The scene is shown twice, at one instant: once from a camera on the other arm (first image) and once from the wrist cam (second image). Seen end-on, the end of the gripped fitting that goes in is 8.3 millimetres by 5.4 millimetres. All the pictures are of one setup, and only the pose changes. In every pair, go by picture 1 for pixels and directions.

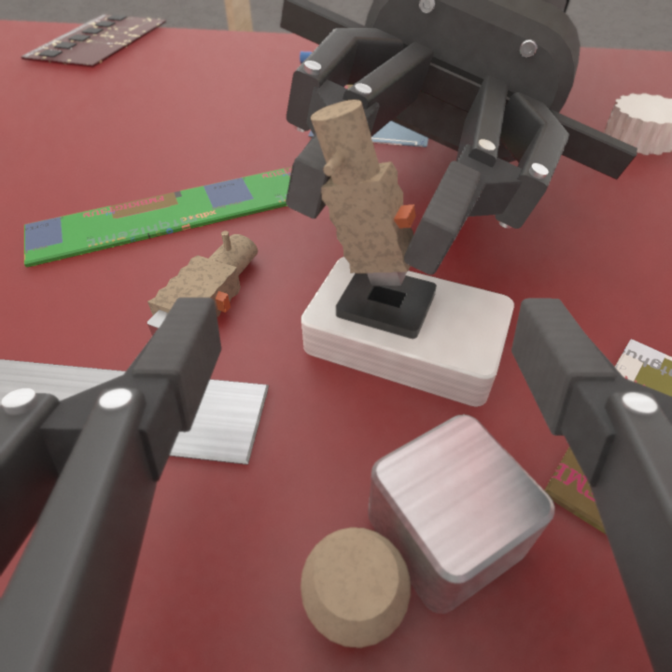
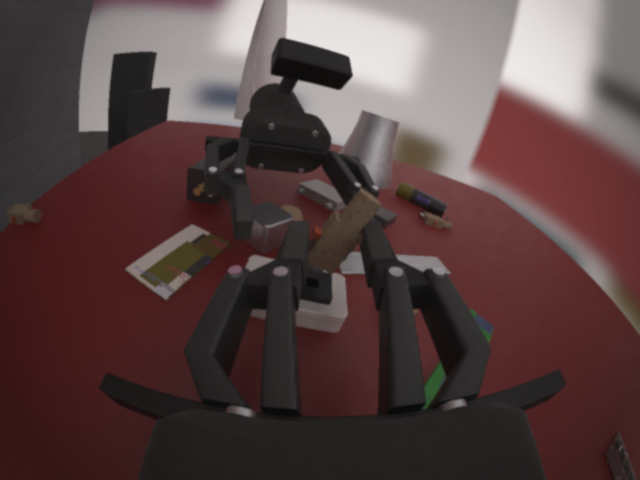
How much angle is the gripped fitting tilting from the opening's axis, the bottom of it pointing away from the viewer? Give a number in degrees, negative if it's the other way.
-4

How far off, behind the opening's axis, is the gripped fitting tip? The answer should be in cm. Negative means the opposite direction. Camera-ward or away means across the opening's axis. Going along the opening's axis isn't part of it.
-0.13
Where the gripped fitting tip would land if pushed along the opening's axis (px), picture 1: (387, 299)

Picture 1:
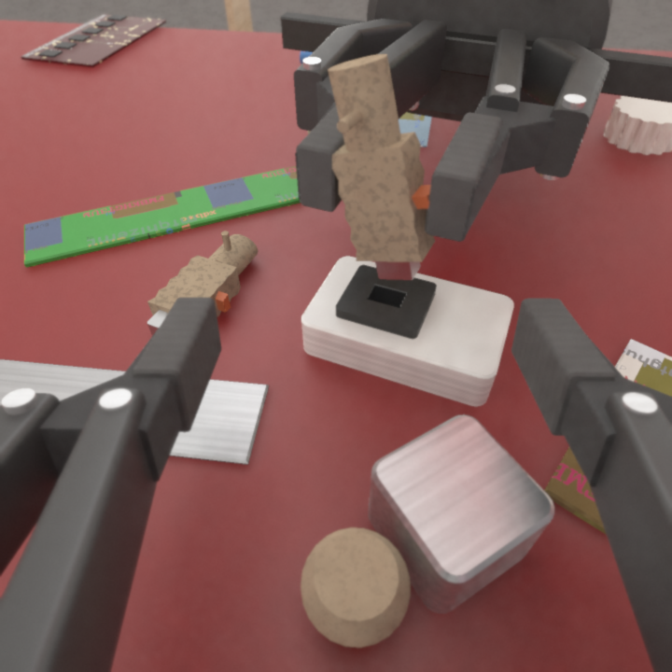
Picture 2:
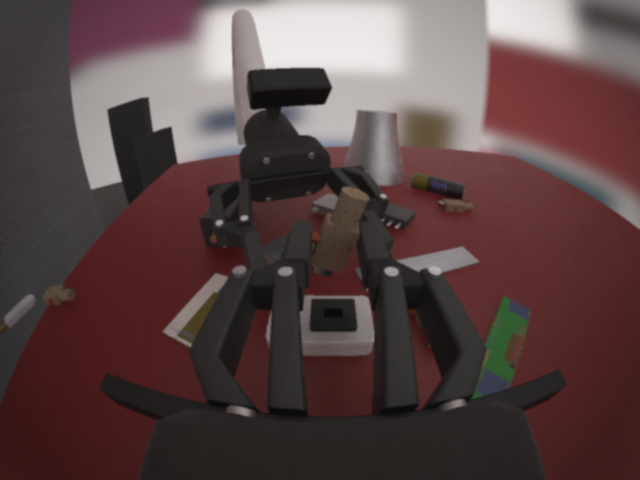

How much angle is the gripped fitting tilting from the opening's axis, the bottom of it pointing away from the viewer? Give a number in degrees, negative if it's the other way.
-10

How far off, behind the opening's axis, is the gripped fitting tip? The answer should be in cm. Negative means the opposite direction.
-1.20
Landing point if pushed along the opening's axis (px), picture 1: (394, 328)

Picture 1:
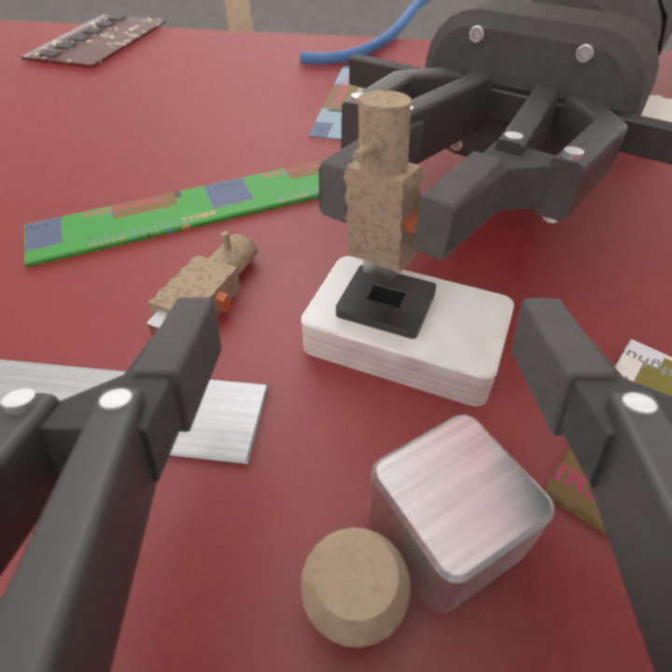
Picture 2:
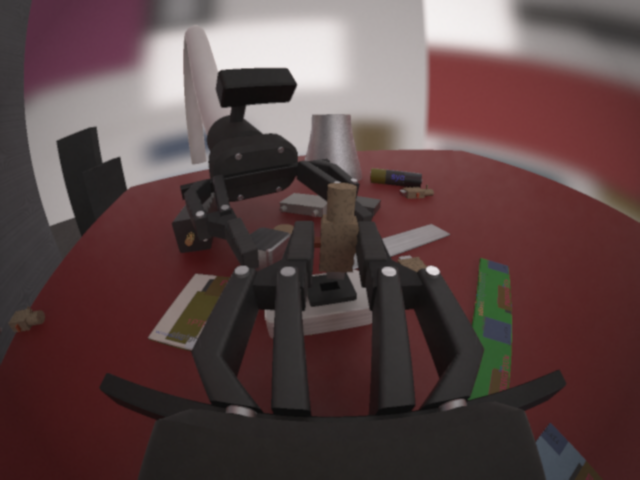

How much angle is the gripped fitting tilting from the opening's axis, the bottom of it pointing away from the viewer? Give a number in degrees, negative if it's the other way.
-2

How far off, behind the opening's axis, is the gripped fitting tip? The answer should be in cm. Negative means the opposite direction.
0.19
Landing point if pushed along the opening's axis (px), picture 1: (380, 290)
